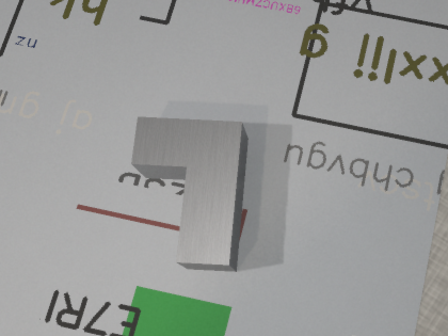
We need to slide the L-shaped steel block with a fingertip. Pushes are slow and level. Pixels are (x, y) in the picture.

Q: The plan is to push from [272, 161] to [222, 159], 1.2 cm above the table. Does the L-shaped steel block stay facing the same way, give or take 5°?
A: No
